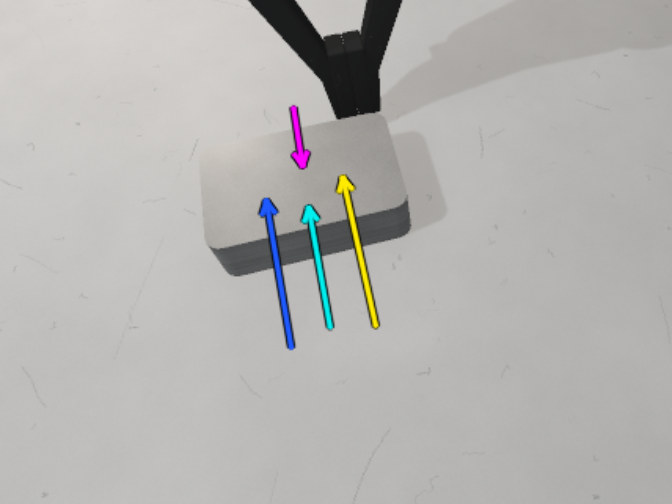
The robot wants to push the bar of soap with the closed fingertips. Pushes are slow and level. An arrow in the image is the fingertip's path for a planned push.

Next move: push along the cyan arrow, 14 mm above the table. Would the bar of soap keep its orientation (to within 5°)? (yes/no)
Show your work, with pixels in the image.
The push goes from (330, 327) to (308, 207).
In the image, it goes mostly up.
The center of mass is at (307, 192). Projected to the push's height, it's at (305, 188).
The push's line passes through the center of mass.
Pushing up, through the center of mass, slides it with almost no turn.
Answer: yes
